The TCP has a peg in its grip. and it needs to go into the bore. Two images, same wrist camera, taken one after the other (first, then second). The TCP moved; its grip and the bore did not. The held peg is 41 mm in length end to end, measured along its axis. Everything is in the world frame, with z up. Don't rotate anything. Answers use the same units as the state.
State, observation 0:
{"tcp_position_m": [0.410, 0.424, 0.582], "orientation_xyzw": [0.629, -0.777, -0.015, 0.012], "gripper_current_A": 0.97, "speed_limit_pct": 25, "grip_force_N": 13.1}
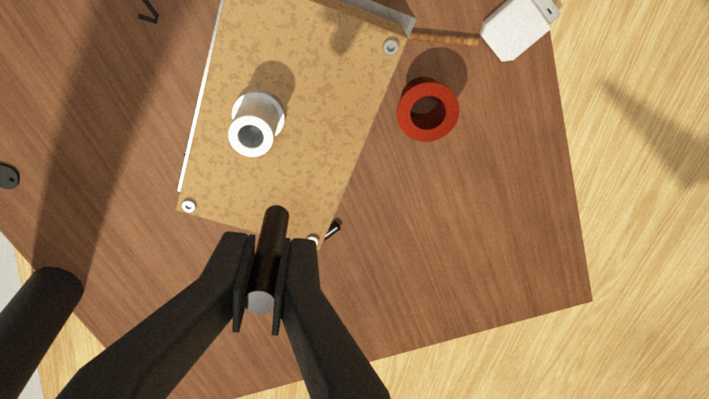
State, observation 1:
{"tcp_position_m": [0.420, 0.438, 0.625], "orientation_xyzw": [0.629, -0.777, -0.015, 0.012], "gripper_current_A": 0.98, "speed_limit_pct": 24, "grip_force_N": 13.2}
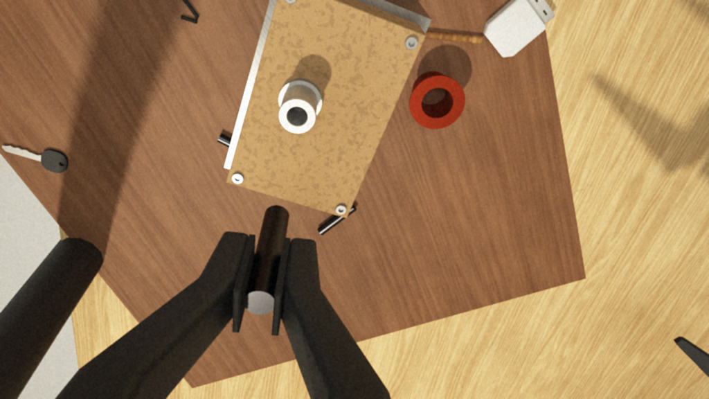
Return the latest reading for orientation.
[0.629, -0.777, -0.015, 0.012]
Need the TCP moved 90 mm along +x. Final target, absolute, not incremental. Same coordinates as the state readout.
[0.510, 0.438, 0.625]
